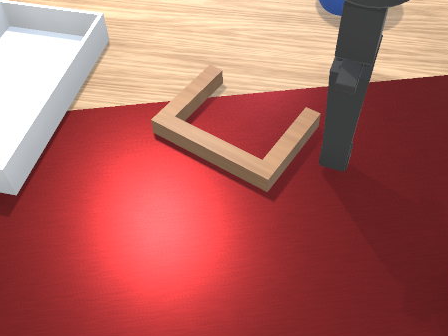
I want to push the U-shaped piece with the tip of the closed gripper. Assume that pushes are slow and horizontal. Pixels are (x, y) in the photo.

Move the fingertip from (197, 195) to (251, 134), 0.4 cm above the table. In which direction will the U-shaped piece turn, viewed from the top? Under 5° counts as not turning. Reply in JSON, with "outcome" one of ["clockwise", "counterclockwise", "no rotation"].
{"outcome": "counterclockwise"}
